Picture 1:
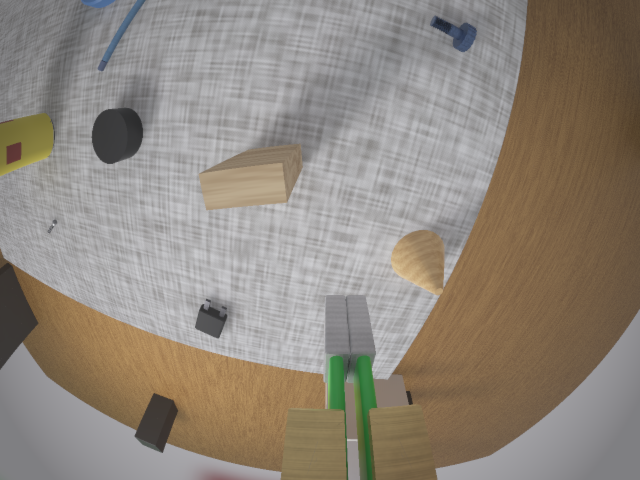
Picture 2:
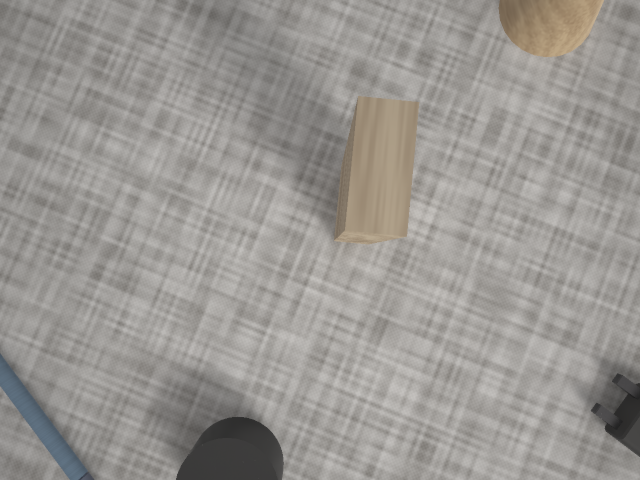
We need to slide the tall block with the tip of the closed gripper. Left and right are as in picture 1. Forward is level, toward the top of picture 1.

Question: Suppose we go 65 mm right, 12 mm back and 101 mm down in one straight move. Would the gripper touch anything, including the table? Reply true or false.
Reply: false
